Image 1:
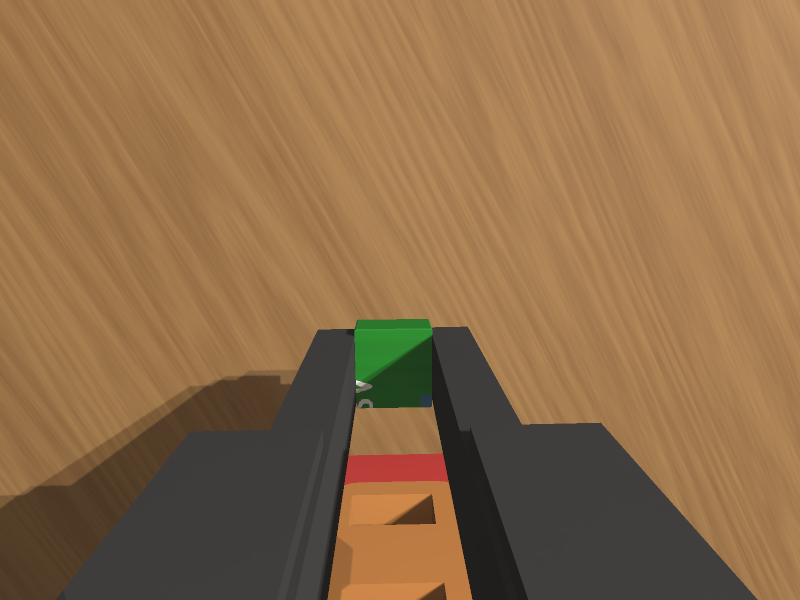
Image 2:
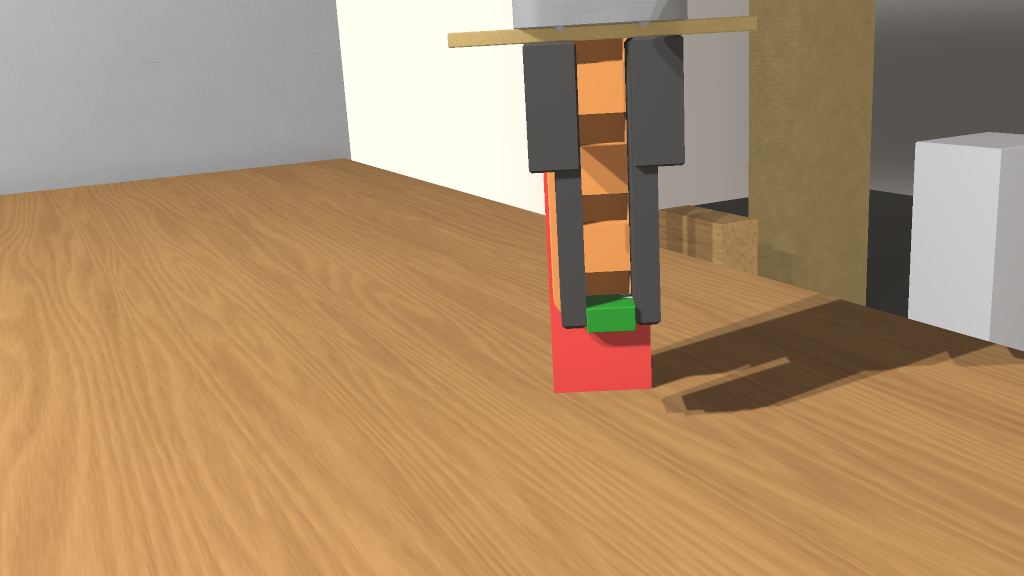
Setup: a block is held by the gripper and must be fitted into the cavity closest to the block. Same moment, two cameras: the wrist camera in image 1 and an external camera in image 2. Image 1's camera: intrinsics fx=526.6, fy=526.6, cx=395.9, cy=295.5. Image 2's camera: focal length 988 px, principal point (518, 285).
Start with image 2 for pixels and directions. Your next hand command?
It's lined up and straight, so guide it straight in.
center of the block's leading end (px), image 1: (394, 400)
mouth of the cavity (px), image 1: (392, 508)
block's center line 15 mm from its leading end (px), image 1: (393, 351)
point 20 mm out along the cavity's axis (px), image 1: (391, 449)
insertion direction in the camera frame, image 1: [0.01, 0.98, 0.21]
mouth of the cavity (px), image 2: (604, 286)
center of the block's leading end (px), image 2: (607, 305)
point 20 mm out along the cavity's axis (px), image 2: (607, 297)
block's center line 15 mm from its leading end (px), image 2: (610, 314)
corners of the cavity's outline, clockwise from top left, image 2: (578, 273), (630, 270), (631, 300), (579, 303)
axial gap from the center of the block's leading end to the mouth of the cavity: 35.7 mm
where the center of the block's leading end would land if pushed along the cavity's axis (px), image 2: (602, 286)
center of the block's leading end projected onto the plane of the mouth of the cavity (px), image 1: (395, 509)
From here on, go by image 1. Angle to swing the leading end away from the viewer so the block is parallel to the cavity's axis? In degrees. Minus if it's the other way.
0.0
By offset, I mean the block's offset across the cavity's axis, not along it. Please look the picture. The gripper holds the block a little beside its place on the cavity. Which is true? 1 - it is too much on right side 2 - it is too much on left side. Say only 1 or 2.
1
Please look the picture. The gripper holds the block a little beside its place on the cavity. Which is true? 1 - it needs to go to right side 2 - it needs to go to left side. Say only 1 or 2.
2
